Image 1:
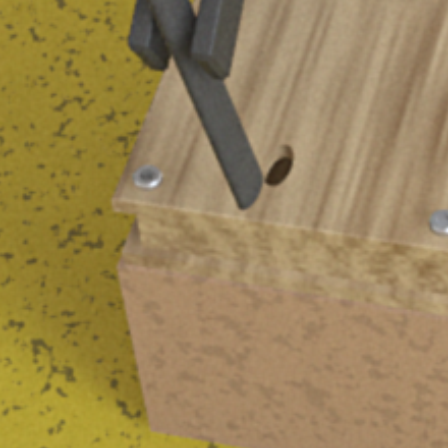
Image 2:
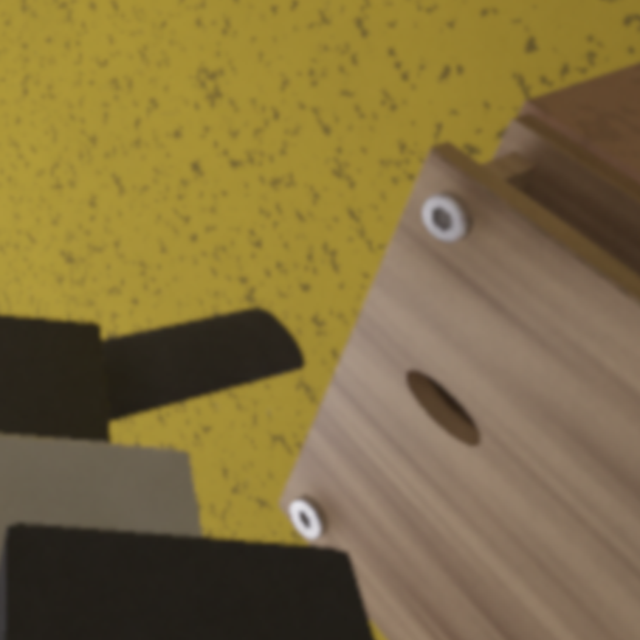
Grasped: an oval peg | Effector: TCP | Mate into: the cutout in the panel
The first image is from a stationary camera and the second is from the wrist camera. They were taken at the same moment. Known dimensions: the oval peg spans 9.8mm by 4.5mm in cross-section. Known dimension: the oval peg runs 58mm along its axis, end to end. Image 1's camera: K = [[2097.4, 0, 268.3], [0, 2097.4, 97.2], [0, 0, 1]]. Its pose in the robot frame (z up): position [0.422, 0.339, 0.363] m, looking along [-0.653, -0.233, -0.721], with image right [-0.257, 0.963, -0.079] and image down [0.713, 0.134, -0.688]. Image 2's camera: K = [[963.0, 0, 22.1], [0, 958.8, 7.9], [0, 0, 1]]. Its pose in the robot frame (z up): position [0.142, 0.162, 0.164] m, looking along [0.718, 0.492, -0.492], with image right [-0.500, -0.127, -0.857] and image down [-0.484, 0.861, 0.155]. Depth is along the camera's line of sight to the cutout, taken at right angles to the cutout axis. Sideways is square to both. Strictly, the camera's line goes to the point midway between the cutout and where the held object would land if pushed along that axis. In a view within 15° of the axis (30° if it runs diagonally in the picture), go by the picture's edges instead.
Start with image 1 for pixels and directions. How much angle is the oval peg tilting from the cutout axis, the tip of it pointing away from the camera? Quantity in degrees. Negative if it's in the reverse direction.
-3
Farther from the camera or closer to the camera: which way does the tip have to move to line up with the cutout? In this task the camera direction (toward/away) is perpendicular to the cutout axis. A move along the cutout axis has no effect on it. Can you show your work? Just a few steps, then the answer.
Image 1: tip at (249, 189), cutout at (278, 165)
Image 2: tip at (276, 337), cutout at (442, 406)
Let g be the gap along the axis, d the offset away from image 1's camera, and s the offset to the right in image 1
s ≈ -5.6 mm
In image 1 it looks -3.7 mm out along the axis: 0.67 g + 0.74 d + 0.01 s = -3.7
In image 2 it looks 12.1 mm out along the axis: 0.73 g - 0.45 d + 0.52 s = 12.1
Solving: g = 11.2 mm, d = -15.1 mm
=> farther
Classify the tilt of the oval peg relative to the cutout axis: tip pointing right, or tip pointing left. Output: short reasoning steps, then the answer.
Tip at (249, 189)
30 mm back along its center line: (199, 71)
If it were straight, that would be at (234, 71)
The difference has a component of 35.3 px left
At about 6.0 px/mm, that's 35.3 / 6.0 = 5.9 mm
Its tail end leans asin(5.9 / 30) = 11° that way, so its tip points right
=> right
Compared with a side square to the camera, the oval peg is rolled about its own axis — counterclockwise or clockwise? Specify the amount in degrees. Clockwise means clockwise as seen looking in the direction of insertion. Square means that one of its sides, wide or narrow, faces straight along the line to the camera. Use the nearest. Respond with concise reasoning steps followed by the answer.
Across its tip, its midline runs from (238, 189) to (261, 189)
Square to the camera, that would run from (238, 194) to (261, 184)
So it's rolled about 32° clockwise
=> clockwise, 32°
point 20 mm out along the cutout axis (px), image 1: (269, 90)
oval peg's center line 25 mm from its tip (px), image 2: (122, 374)
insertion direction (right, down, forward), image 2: [0.86, -0.15, 0.49]
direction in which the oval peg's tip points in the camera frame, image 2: [0.82, 0.03, 0.57]
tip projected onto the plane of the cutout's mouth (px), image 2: (340, 309)
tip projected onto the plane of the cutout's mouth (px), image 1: (255, 230)
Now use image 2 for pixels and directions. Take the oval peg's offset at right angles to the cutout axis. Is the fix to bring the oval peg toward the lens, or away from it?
Toward the lens, 6.8 mm.
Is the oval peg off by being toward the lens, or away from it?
Away from the lens, 6.8 mm.
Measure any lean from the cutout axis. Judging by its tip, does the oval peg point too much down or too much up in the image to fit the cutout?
down
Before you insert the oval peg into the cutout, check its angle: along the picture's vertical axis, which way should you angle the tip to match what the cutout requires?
Up
